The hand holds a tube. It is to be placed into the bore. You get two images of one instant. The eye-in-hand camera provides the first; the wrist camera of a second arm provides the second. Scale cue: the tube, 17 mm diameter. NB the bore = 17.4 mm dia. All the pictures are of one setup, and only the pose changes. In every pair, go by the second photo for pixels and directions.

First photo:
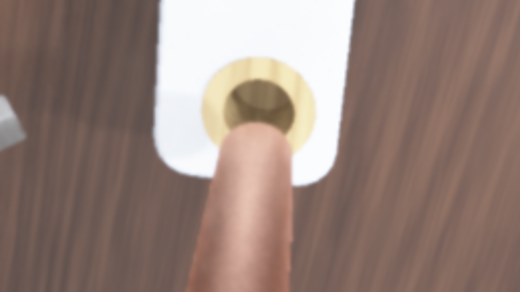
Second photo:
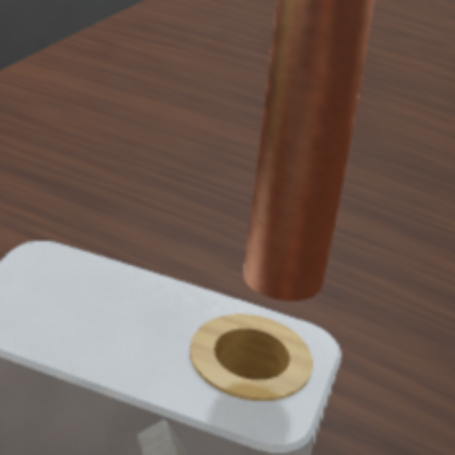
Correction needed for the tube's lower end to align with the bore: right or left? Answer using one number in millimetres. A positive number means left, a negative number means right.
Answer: 3.0

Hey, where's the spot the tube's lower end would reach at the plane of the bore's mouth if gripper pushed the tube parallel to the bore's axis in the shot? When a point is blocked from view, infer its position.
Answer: (265, 354)

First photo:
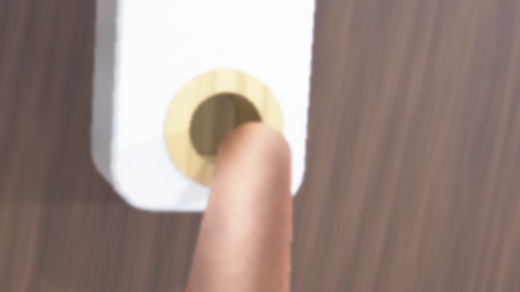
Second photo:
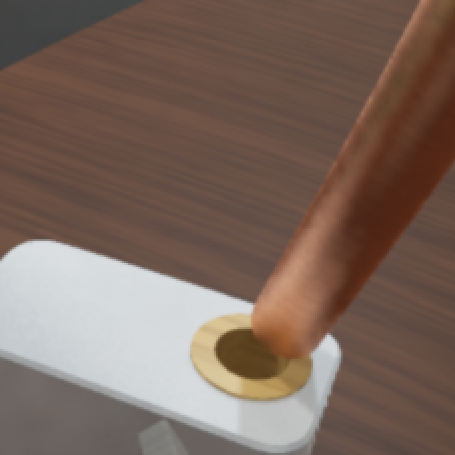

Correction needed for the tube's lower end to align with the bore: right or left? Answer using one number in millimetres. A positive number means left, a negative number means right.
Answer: 6.3

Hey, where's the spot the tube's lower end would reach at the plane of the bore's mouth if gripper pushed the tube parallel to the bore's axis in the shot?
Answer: (282, 347)

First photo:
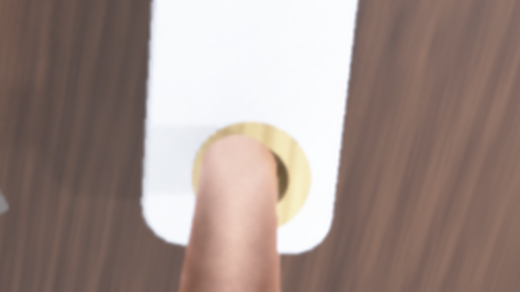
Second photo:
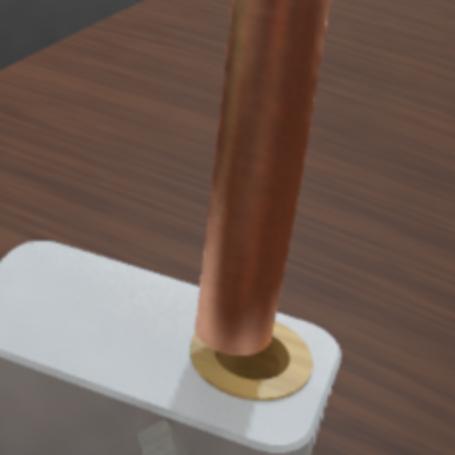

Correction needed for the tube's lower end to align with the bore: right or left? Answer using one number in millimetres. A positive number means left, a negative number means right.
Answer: -5.1

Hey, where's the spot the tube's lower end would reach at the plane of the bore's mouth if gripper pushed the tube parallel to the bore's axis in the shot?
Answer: (228, 354)

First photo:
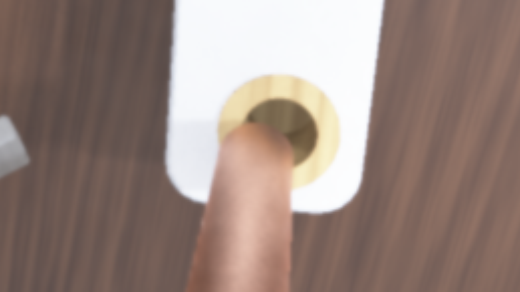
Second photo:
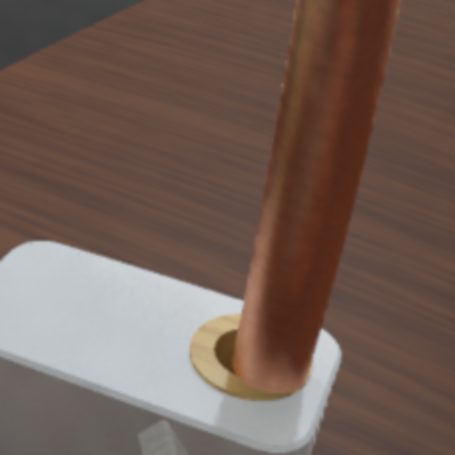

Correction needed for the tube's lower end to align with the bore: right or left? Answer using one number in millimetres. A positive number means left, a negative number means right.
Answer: 4.6

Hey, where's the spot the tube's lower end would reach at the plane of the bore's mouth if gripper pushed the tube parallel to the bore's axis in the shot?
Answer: (268, 374)
